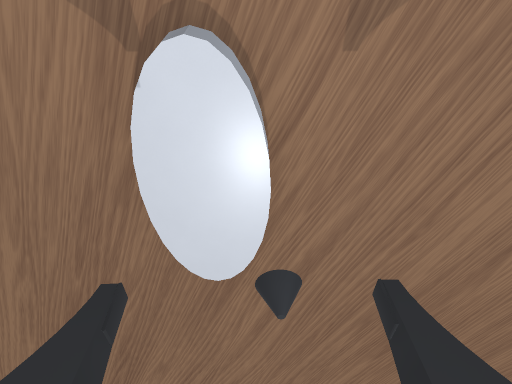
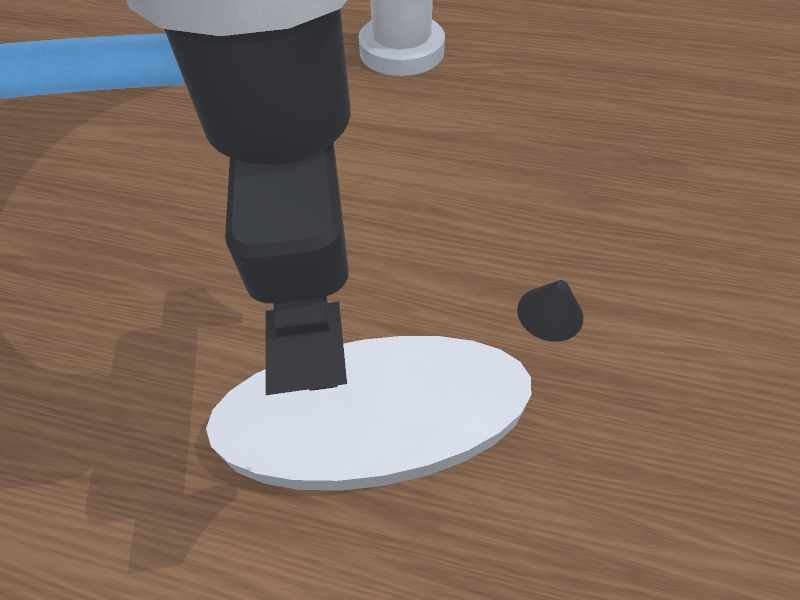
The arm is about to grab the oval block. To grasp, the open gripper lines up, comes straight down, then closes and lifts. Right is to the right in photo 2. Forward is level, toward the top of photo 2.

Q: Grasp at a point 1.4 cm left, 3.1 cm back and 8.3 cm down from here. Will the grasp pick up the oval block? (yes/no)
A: no
